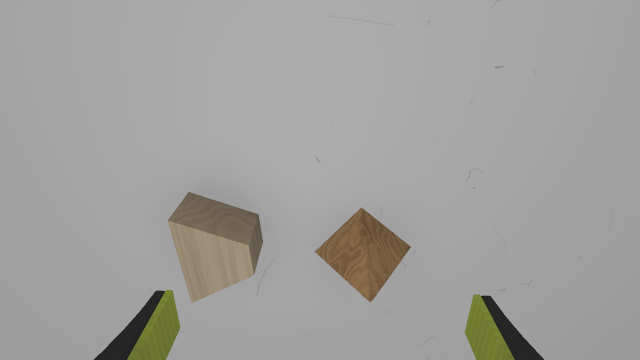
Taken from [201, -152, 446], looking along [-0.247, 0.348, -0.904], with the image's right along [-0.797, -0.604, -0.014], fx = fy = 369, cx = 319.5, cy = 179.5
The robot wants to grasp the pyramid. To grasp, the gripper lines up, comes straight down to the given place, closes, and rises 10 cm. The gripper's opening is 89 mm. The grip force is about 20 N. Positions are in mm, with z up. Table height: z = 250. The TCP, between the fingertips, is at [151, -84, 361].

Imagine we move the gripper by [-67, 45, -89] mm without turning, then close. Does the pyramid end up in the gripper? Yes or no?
No
